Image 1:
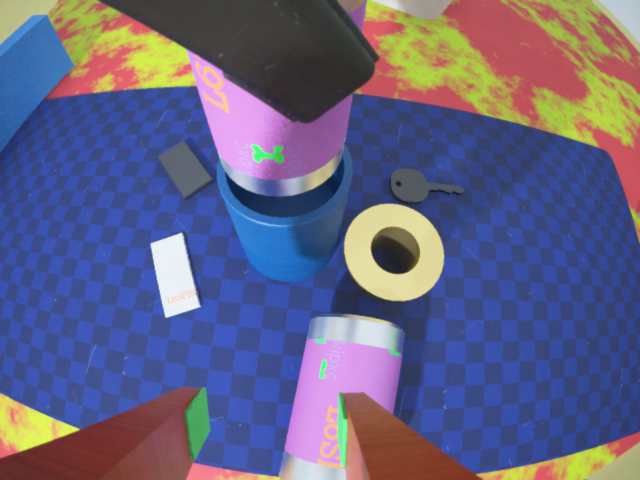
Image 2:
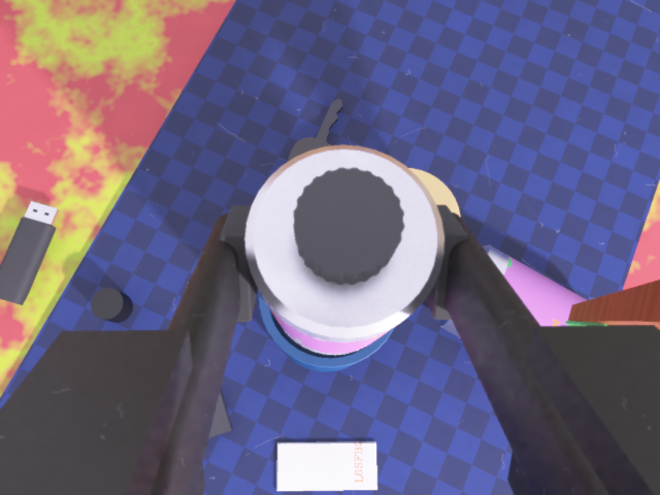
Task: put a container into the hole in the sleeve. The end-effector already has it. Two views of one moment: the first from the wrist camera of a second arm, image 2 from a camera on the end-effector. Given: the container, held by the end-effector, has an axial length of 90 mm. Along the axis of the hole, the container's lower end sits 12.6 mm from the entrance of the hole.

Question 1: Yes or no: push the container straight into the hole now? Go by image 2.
Yes. It's lined up and straight, so slide it straight in.
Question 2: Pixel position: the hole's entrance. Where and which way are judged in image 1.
[284, 164]
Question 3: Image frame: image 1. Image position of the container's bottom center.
[281, 146]
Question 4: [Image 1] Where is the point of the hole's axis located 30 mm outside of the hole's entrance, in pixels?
[281, 110]
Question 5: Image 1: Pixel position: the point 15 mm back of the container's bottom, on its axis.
[279, 118]
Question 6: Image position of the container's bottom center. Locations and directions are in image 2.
[333, 291]
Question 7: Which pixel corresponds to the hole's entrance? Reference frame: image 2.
[330, 294]
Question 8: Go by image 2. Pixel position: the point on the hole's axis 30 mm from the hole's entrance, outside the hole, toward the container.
[332, 280]
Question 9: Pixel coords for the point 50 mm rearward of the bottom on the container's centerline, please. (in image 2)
[339, 262]
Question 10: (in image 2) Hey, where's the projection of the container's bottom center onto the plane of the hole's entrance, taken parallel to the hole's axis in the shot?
[332, 297]
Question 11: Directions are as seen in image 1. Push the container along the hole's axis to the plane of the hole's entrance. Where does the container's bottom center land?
[282, 166]
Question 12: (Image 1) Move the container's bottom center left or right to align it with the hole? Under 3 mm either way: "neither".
neither
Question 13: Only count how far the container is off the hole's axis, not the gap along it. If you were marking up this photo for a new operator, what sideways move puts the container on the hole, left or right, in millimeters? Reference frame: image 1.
Right, 0.7 mm
